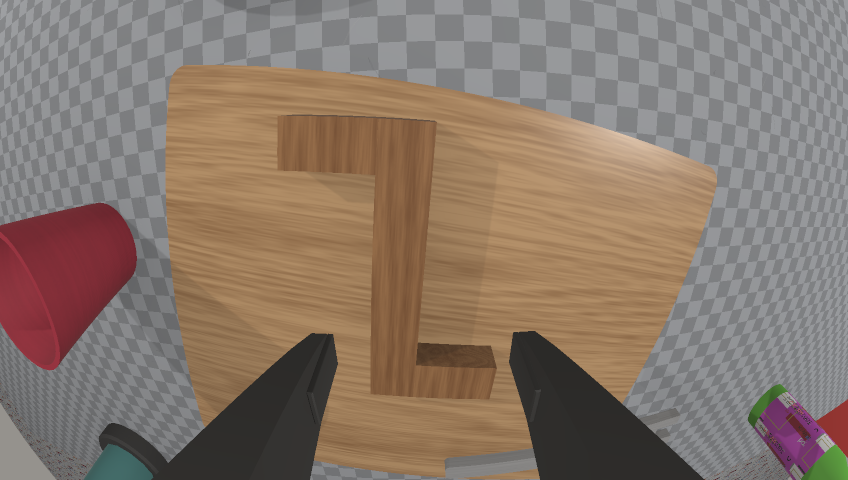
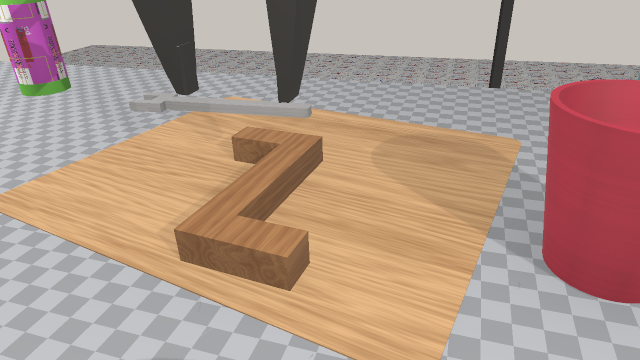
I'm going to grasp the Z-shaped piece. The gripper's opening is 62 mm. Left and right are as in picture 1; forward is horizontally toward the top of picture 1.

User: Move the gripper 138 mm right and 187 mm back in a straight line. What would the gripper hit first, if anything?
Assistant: Nothing
